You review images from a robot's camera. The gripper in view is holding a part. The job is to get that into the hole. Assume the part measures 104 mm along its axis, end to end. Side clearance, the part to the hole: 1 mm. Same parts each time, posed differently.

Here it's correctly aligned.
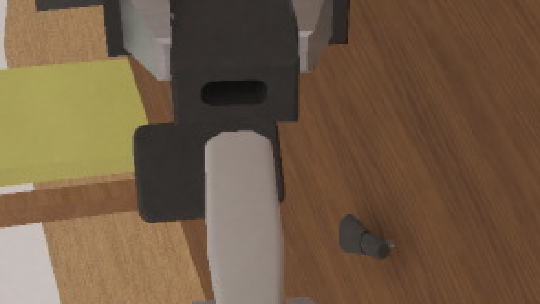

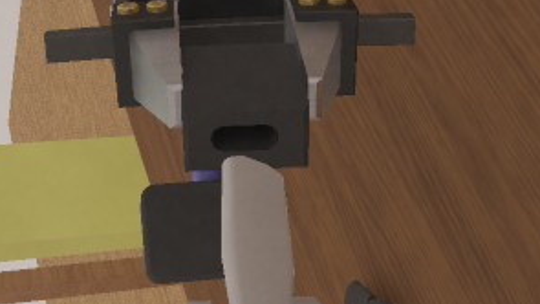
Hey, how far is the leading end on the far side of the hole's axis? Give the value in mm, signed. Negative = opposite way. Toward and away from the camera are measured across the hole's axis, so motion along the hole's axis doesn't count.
-1.1

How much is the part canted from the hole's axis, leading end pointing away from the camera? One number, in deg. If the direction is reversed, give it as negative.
2

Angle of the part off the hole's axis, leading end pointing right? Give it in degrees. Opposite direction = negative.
1

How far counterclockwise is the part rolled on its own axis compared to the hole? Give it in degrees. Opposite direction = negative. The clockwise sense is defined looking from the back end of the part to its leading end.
-24

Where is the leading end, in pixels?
(252, 165)

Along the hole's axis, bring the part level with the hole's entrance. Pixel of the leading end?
(249, 133)

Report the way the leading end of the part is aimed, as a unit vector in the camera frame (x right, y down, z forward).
[-0.04, -0.58, 0.81]
